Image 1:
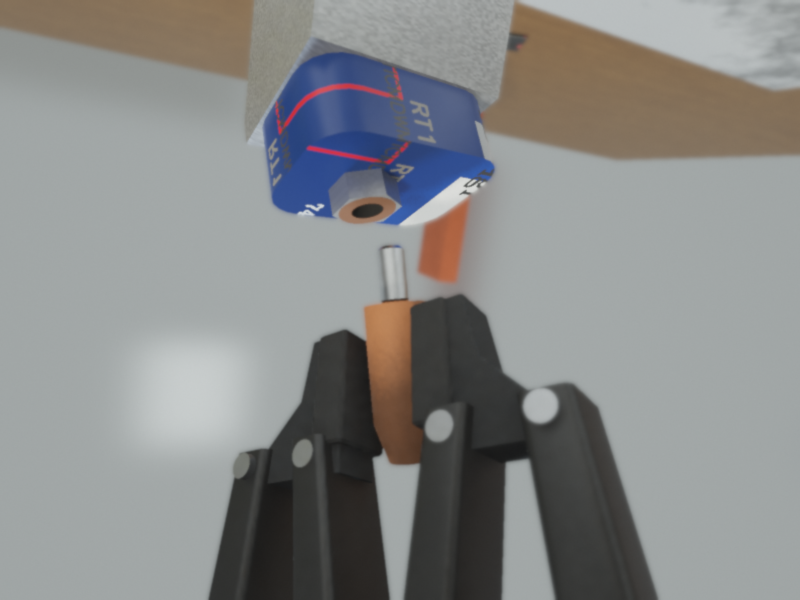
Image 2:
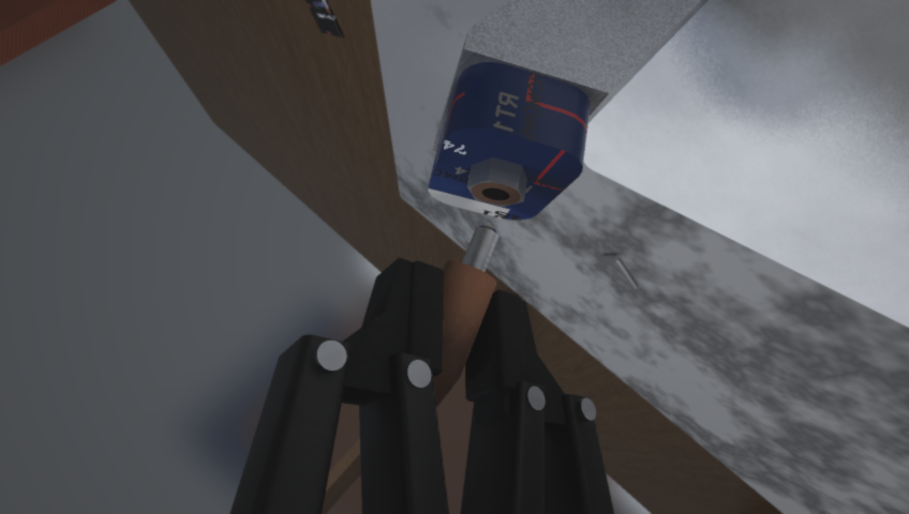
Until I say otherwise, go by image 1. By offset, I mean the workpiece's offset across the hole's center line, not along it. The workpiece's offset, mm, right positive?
2.9 mm
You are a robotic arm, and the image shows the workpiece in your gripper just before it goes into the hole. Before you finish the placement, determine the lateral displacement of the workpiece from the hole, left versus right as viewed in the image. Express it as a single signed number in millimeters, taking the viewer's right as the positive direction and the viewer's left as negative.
+2.9 mm
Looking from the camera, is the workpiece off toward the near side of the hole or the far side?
Far side
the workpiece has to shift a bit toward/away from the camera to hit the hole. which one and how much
toward, 1.6 mm
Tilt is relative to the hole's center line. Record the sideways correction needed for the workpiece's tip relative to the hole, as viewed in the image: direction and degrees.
Left, 5°
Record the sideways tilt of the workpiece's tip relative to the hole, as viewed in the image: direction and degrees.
Right, 5°
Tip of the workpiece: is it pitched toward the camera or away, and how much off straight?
Toward, 10°
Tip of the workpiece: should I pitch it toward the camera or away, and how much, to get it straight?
Away, 10°
